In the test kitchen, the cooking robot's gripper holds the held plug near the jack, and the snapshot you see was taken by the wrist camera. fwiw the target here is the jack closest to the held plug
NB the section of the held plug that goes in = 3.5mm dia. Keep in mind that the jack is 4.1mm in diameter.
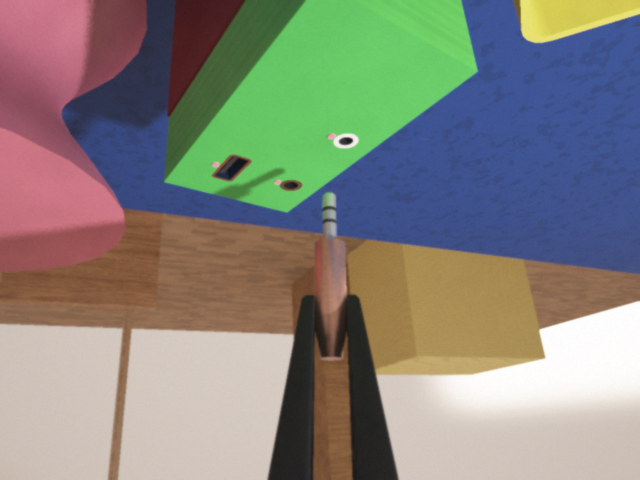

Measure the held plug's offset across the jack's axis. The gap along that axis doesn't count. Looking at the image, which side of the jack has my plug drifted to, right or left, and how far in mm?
Left, 5.7 mm

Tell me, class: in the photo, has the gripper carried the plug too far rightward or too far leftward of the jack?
It has carried it too far leftward.

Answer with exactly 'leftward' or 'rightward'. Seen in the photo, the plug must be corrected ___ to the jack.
rightward

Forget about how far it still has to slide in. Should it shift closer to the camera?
Yes

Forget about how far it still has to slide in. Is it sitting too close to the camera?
No

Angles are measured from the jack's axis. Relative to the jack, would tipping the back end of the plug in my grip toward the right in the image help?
Yes

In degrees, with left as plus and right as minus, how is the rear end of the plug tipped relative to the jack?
+3.1°
